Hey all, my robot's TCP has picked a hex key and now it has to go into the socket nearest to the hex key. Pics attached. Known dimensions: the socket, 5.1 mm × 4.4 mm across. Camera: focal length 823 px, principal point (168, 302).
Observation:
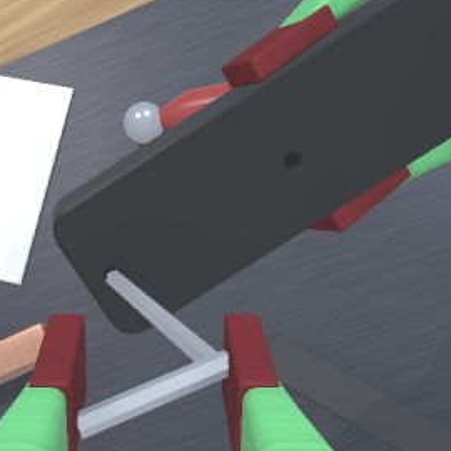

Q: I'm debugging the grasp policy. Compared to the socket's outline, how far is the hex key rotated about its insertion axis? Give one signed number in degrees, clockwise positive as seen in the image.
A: 14°

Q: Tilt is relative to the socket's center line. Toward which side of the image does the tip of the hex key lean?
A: Left

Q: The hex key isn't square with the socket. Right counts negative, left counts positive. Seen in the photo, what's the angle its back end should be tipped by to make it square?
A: 9°

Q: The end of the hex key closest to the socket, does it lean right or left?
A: It leans left.
